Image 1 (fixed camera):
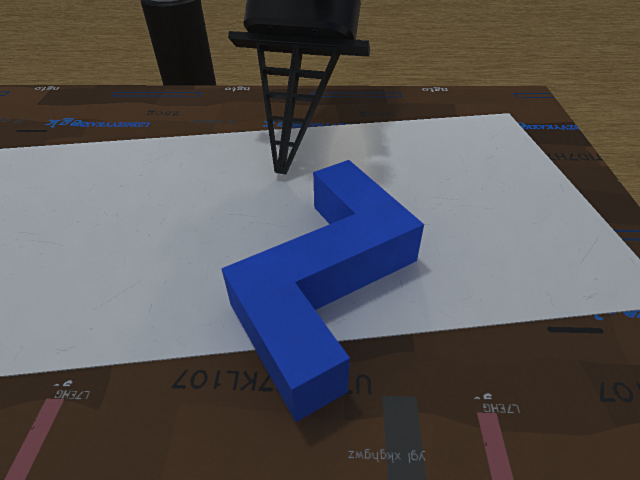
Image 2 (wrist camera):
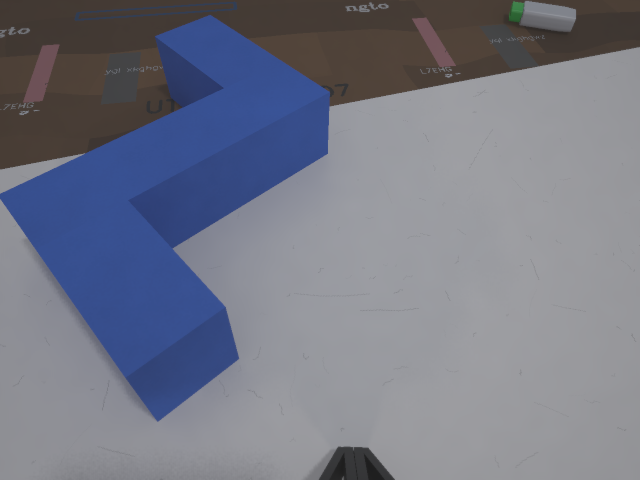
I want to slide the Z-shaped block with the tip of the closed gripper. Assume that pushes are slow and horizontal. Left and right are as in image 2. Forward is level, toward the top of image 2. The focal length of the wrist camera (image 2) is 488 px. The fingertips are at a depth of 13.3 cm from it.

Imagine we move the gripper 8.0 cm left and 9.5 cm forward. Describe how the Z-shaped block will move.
It slides, and turns clockwise by about 30° (seen from above).
